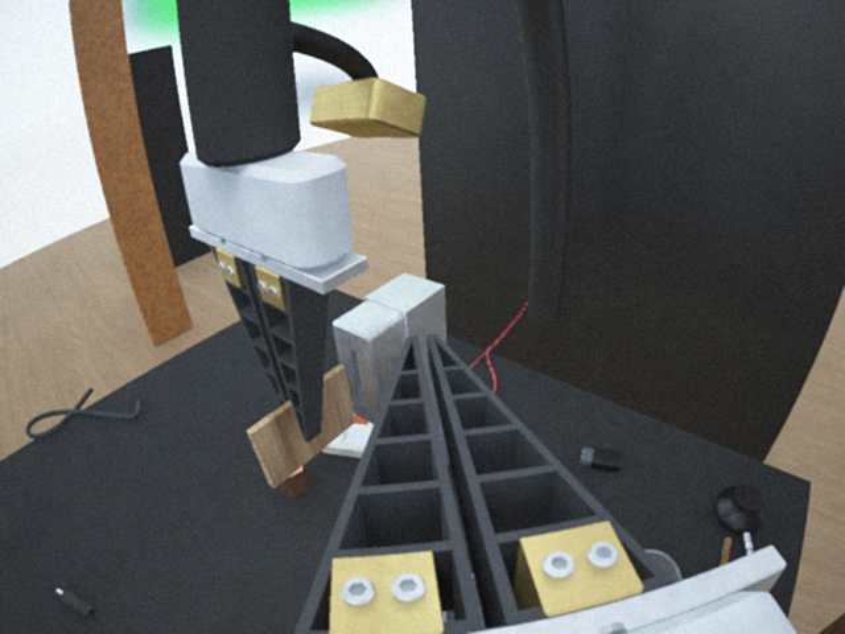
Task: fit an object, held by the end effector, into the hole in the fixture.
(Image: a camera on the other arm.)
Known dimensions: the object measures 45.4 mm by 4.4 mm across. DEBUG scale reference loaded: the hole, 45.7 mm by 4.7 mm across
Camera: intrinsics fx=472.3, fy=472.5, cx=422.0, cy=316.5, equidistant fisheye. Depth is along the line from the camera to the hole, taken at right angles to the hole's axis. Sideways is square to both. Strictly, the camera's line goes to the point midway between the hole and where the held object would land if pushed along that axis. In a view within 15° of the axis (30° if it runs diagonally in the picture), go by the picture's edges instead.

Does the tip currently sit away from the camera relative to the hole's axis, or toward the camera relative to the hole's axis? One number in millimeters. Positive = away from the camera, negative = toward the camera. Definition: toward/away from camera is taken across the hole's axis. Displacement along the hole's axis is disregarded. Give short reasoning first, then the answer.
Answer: Tip at (348, 394), hole at (358, 379)
Gap along the axis ≈ 9.2 mm
Pushed straight in, it lands at (358, 386)
Its miss has a component of 4.1 px away from the camera
Scale that way ≈ 0.79 px/mm
Offset = 4.1 / 0.79 = 5.2 mm
So: 5.2

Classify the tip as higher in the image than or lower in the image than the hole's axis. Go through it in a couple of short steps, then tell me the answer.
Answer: Tip at (348, 394), hole at (358, 379)
Gap along the axis ≈ 9.2 mm
Pushed straight in, it lands at (358, 386)
Its miss has a component of 6.1 px down in the image
Scale that way ≈ 1.59 px/mm
Offset = 6.1 / 1.59 = 3.8 mm
So: Lower

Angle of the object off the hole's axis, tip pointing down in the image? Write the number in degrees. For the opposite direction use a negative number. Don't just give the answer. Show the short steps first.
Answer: Tip at (348, 394)
50 mm back along its center line: (288, 440)
If it were straight, that would be at (288, 440)
The difference has a component of 0.0 px up in the image
At about 1.75 px/mm, that's 0.0 / 1.75 = 0.0 mm
Its tail end leans asin(0.0 / 50) = 0° that way
So: 0

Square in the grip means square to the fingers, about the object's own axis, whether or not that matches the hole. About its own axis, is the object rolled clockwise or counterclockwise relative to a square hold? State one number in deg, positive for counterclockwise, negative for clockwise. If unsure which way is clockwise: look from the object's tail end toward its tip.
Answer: 3

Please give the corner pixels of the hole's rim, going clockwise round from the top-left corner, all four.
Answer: (350, 348), (355, 350), (365, 407), (360, 404)

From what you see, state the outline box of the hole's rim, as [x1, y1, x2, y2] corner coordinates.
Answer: [350, 348, 365, 407]

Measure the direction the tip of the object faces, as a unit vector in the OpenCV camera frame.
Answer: [0.61, -0.45, 0.66]

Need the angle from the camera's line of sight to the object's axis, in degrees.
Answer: 62

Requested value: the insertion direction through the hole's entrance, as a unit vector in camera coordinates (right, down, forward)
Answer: [0.61, -0.45, 0.66]

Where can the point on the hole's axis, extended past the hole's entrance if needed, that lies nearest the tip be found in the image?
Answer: (347, 387)
